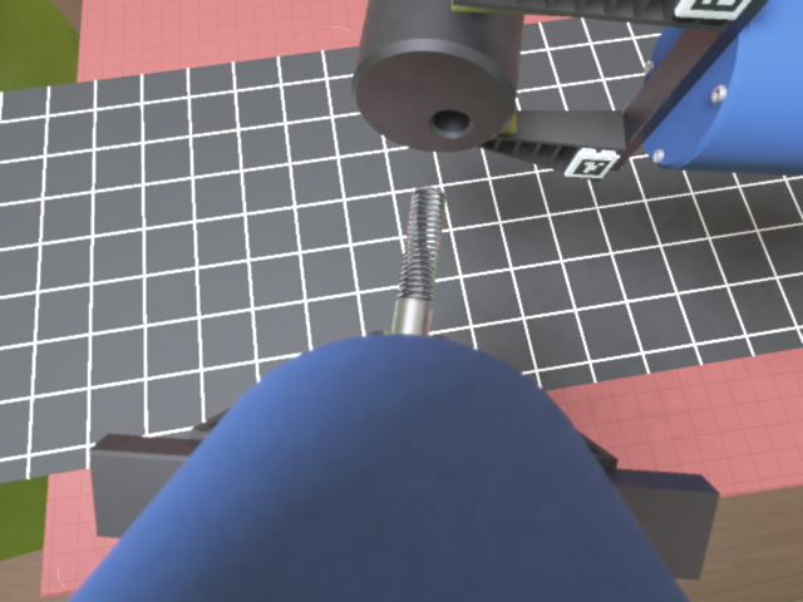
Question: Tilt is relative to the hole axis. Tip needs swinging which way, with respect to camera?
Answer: Toward the camera.
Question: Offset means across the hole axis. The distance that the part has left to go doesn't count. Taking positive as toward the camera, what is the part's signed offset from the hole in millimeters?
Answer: -2.5 mm
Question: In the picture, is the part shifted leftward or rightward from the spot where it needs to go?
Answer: It's shifted leftward.
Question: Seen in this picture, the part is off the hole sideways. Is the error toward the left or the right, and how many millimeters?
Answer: Toward the left, 3.8 mm
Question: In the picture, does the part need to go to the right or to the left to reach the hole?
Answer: It needs to go to the right.
